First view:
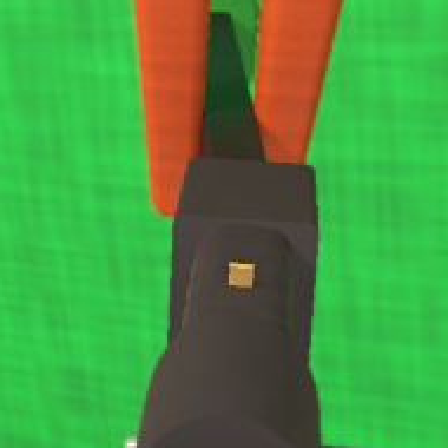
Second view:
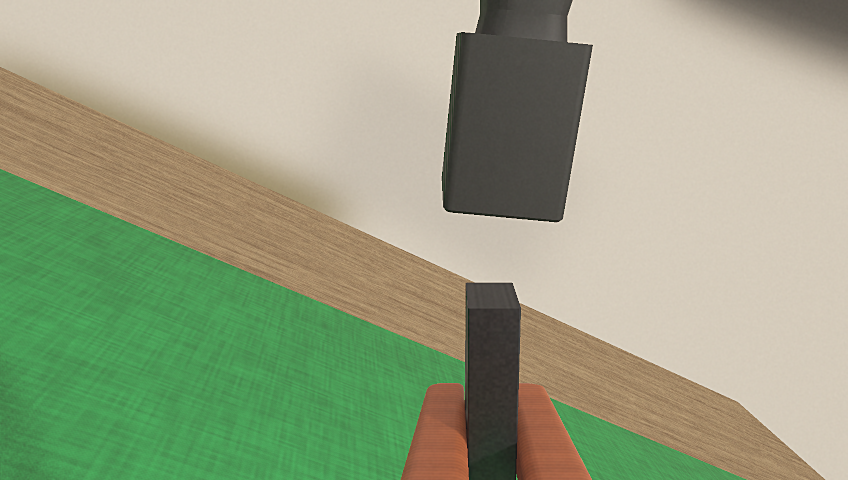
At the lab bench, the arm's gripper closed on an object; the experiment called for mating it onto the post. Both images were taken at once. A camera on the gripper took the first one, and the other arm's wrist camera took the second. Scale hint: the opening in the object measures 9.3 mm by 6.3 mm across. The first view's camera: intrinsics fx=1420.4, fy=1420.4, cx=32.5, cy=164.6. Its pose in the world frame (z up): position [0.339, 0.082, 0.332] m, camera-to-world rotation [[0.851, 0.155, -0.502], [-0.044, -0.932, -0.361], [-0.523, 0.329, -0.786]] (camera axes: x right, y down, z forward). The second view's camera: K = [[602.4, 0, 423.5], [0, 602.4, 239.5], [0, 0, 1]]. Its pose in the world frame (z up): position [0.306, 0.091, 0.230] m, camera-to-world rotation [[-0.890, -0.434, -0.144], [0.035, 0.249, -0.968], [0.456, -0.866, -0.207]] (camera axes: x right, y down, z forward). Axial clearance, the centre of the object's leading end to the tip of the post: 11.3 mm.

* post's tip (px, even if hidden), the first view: [237, 209]
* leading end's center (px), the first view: [246, 236]
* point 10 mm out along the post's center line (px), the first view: [244, 252]
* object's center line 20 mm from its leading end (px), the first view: [239, 325]
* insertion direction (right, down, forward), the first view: [0.06, -0.36, 0.93]
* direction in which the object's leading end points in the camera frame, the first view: [0.17, -0.29, 0.94]
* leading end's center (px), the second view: [496, 198]
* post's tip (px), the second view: [491, 294]
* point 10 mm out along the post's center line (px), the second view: [492, 207]
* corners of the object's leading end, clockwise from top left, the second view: [441, 178], [538, 187], [564, 224], [442, 212]
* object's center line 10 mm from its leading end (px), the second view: [509, 101]
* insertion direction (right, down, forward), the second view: [0.01, 0.97, 0.25]
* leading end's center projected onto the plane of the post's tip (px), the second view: [494, 301]
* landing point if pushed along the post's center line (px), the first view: [237, 188]
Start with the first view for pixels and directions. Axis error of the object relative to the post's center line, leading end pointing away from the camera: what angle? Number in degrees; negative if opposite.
5
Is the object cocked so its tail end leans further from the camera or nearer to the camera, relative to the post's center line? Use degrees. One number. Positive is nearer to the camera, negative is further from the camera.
5
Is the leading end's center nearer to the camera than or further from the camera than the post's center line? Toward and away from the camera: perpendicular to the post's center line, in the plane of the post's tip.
nearer
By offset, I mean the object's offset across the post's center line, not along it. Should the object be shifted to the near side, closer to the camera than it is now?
No
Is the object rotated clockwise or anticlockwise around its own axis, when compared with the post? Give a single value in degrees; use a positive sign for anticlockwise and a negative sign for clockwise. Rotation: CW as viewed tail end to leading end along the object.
1
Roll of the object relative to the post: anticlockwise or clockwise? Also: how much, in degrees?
1° anticlockwise
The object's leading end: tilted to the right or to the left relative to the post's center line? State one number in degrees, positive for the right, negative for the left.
5
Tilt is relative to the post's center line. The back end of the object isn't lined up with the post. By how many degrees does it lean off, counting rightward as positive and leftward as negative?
-5°
